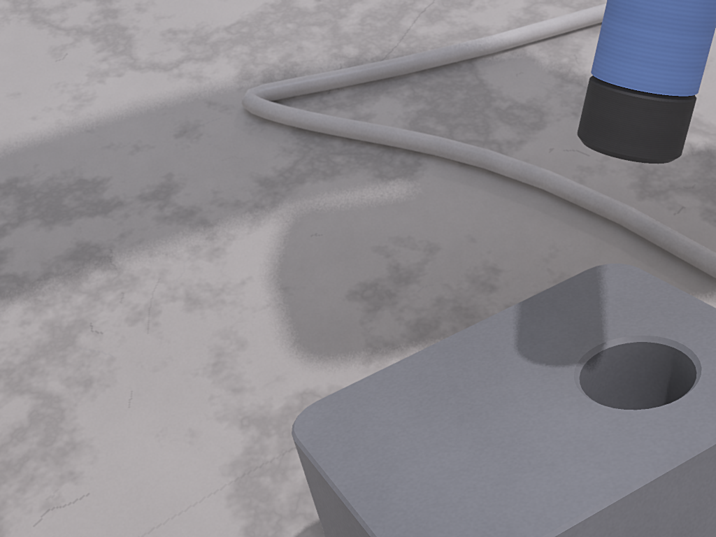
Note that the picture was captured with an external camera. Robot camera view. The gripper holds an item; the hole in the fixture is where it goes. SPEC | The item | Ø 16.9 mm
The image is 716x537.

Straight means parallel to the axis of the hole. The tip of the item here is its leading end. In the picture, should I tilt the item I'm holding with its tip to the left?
No
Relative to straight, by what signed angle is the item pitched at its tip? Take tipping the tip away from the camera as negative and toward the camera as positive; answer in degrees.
+10°
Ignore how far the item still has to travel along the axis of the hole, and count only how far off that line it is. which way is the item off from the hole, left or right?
right
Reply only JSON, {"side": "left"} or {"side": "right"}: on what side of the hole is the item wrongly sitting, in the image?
{"side": "right"}
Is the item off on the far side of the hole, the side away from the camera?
No
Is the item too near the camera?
Yes
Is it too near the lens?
Yes
